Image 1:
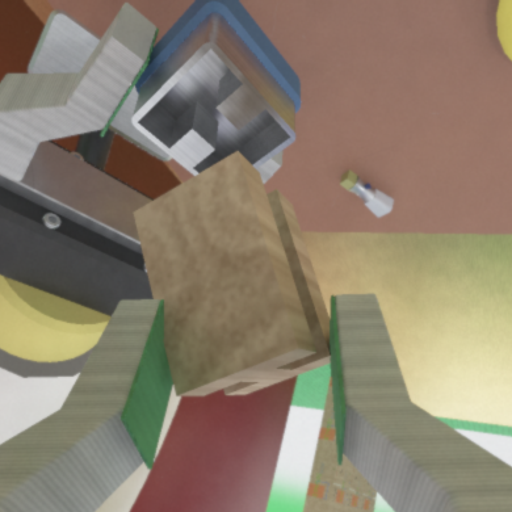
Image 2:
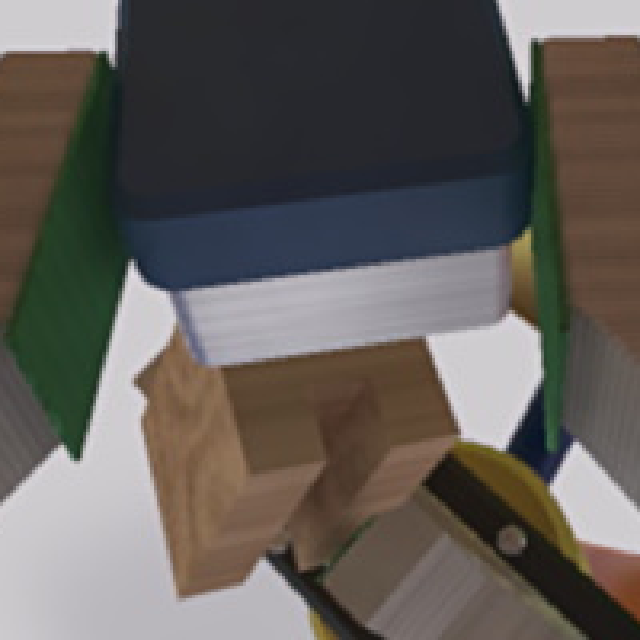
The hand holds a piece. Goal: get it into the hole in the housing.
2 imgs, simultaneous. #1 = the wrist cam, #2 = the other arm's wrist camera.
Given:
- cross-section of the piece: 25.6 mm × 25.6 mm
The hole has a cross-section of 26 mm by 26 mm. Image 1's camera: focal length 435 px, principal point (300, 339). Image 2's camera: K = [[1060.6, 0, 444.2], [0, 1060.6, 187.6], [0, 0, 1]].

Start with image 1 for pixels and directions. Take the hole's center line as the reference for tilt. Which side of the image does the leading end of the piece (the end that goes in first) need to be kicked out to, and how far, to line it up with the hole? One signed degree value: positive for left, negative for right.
-19°
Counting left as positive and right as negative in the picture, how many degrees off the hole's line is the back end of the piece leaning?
-19°
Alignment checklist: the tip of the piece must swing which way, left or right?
right
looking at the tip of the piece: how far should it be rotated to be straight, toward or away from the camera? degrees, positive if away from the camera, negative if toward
+12°
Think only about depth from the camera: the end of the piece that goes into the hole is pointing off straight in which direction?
Toward the camera
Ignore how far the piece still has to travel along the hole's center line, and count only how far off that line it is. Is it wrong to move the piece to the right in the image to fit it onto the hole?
Yes
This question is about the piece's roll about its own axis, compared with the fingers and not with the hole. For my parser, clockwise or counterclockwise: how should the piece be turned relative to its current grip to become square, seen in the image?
clockwise
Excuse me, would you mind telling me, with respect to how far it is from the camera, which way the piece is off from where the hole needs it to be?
Too far from the camera
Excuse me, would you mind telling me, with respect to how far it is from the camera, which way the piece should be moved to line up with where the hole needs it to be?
Nearer the camera
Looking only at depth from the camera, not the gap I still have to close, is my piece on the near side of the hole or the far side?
It's on the far side.
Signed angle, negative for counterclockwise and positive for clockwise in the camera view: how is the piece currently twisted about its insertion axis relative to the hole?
12°
